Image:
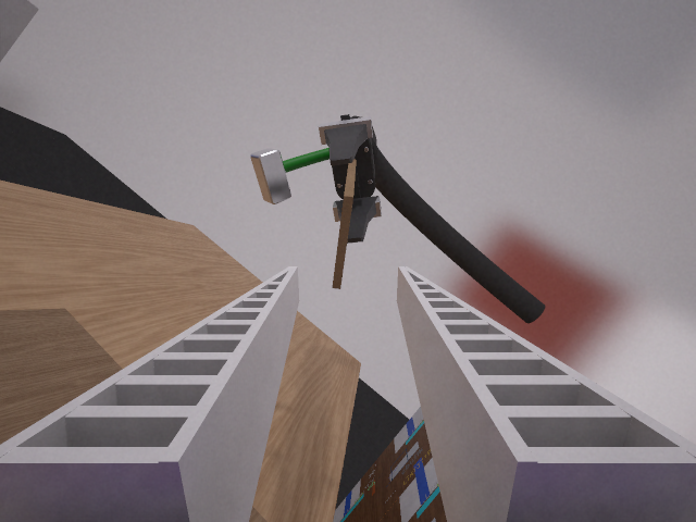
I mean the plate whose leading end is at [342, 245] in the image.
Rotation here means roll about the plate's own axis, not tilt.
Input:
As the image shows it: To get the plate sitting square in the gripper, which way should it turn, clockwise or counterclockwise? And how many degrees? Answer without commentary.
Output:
16° counterclockwise

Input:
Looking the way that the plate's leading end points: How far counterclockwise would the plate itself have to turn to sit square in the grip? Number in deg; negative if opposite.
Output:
-16

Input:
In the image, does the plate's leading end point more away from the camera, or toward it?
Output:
toward

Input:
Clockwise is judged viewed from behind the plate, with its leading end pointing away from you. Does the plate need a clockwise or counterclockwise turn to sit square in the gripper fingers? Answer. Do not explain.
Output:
clockwise
